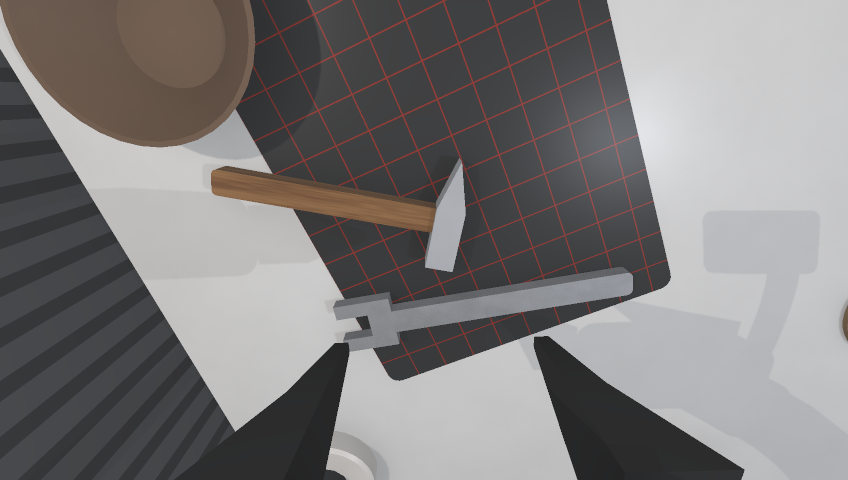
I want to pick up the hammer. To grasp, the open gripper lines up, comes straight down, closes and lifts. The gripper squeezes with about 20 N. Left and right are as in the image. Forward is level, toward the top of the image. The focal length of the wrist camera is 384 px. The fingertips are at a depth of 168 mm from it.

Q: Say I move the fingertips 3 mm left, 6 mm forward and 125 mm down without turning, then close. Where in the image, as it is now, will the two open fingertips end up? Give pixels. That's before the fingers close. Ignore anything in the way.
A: (375, 237) and (485, 233)

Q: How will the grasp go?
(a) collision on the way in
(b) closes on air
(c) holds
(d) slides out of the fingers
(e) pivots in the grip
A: c
